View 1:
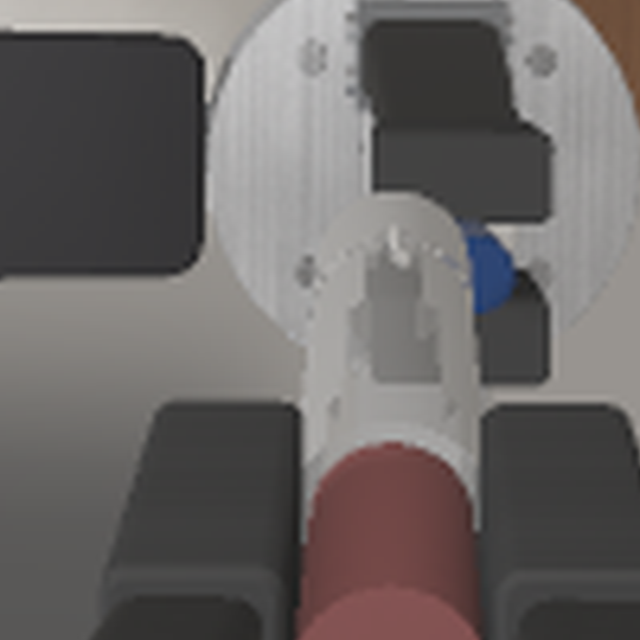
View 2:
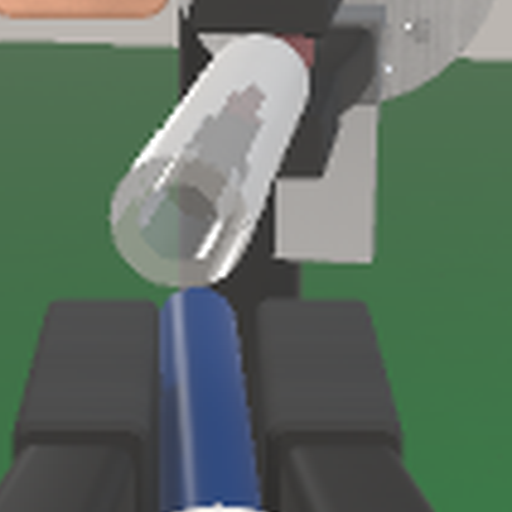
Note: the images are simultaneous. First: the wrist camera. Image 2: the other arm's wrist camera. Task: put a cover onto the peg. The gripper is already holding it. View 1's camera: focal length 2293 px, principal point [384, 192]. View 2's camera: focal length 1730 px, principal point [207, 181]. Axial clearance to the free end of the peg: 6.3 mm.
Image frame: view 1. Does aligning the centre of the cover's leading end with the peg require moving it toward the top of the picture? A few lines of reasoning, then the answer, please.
Leading end at [393, 263], peg at [477, 274]
Gap along the axis ≈ 6.3 mm
Pushed straight on, it lands at [392, 257]
Its miss has a component of 17.2 px toward the top of the picture
Scale that way ≈ 10.59 px/mm
Offset = 17.2 / 10.59 = 1.6 mm
Answer: no

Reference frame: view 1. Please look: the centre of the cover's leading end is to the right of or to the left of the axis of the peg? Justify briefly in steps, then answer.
Leading end at [393, 263], peg at [477, 274]
Gap along the axis ≈ 6.3 mm
Pushed straight on, it lands at [392, 257]
Its miss has a component of 85.4 px left
Scale that way ≈ 10.62 px/mm
Offset = 85.4 / 10.62 = 8.0 mm
Answer: left

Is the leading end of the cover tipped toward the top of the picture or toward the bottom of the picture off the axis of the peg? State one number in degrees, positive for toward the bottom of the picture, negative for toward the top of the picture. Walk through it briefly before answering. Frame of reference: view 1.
Leading end at [393, 263]
50 mm back along its center line: [391, 453]
If it were straight, that would be at [405, 326]
The difference has a component of 128.7 px toward the bottom of the picture
At about 14.23 px/mm, that's 128.7 / 14.23 = 9.0 mm
Its back end leans asin(9.0 / 50) = 10° that way, so its leading end points toward the top of the picture
Answer: -10

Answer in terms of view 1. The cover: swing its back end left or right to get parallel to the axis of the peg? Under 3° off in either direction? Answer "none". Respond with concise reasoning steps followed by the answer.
Leading end at [393, 263]
50 mm back along its center line: [391, 453]
If it were straight, that would be at [405, 326]
The difference has a component of 13.8 px left
At about 14.31 px/mm, that's 13.8 / 14.31 = 1.0 mm
Its back end leans asin(1.0 / 50) = 1° that way, so its leading end points right
Answer: none
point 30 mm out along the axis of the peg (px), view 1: [497, 308]
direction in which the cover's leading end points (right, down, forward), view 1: [0.01, -0.24, 0.97]
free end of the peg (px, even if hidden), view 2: [196, 322]
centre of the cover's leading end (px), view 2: [178, 223]
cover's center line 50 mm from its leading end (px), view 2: [245, 105]
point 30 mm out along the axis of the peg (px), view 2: [189, 232]
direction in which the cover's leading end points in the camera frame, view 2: [-0.15, 0.27, -0.95]
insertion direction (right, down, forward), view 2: [0.03, 0.26, -0.97]
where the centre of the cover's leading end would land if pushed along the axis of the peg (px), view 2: [179, 241]

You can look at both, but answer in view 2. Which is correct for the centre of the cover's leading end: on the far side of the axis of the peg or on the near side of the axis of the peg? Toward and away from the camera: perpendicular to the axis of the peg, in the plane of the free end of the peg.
near side

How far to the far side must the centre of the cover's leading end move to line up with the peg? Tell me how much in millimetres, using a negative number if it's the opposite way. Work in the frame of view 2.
8.1
